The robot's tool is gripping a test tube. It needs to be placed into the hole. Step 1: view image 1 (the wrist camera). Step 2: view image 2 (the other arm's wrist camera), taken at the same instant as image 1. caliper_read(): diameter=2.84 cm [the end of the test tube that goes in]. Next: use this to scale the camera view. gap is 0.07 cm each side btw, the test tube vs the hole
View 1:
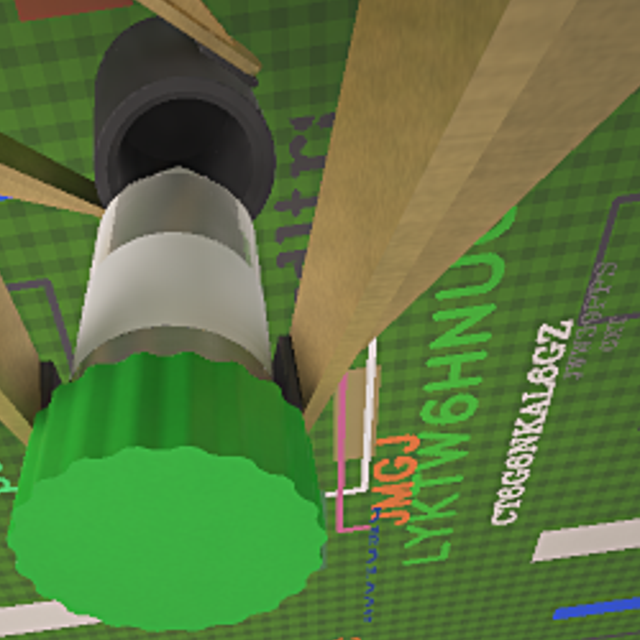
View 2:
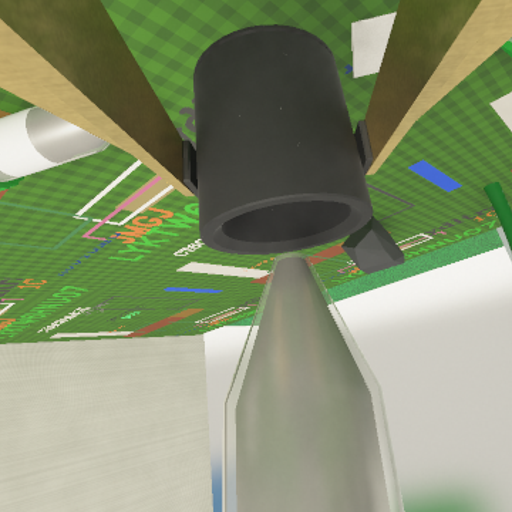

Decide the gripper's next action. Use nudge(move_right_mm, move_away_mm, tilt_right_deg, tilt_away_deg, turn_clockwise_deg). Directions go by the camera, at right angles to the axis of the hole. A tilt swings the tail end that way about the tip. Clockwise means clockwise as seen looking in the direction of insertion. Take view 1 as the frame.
nudge(1.9, 1.3, 5, 1, 0)
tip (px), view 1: (179, 183)
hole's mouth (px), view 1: (186, 173)
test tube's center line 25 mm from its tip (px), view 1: (177, 246)
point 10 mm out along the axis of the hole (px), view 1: (190, 195)
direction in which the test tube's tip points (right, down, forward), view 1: [-0.02, -0.70, 0.71]
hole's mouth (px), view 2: (288, 230)
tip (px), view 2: (291, 257)
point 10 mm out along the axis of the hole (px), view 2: (295, 274)
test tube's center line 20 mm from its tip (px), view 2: (300, 361)
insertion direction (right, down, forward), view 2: [-0.15, -0.89, 0.44]
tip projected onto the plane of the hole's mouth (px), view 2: (286, 227)
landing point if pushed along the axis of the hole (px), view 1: (176, 169)
